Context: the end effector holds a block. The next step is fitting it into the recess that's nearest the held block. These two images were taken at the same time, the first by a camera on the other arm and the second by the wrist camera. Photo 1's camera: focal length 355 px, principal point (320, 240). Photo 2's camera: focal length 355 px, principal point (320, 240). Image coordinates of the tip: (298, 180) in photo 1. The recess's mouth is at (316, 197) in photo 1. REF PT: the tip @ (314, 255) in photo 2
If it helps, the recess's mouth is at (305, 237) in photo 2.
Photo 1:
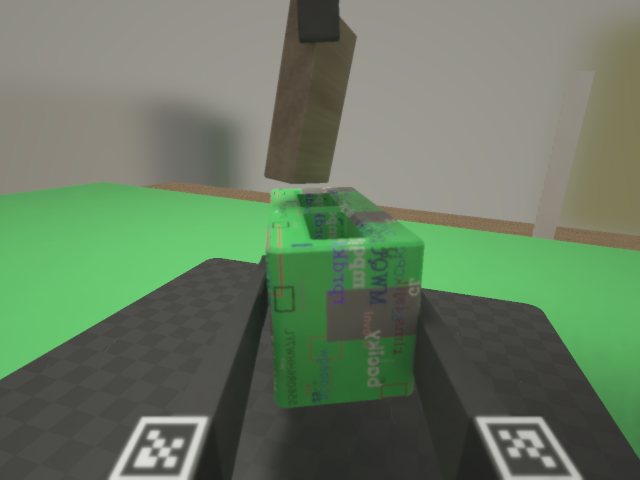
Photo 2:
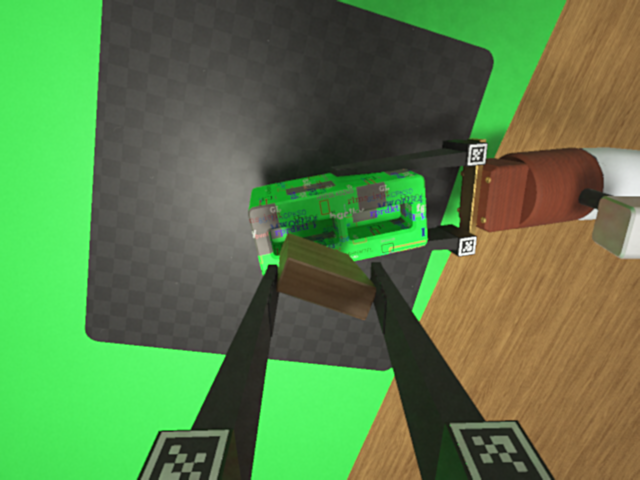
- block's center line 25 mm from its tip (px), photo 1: (307, 133)
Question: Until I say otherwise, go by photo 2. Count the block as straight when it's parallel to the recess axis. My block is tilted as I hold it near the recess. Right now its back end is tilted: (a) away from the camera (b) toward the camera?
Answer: b
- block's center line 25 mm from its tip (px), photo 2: (317, 263)
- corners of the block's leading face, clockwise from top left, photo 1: (265, 177), (304, 177), (326, 182), (291, 184)
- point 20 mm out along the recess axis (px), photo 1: (315, 161)
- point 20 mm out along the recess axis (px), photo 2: (308, 248)
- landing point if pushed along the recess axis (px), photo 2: (312, 249)
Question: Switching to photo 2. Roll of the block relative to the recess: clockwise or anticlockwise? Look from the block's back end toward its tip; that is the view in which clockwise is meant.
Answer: clockwise
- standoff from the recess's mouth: 10.2 mm
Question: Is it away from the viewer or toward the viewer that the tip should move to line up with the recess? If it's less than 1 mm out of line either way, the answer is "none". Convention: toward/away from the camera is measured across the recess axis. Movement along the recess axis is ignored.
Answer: toward
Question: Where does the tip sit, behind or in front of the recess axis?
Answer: behind
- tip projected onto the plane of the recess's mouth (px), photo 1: (299, 199)
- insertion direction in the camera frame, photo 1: [0.01, 0.96, 0.30]
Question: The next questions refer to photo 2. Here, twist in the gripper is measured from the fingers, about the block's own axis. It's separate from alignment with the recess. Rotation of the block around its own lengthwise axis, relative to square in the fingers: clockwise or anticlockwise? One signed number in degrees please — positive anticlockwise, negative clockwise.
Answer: -22
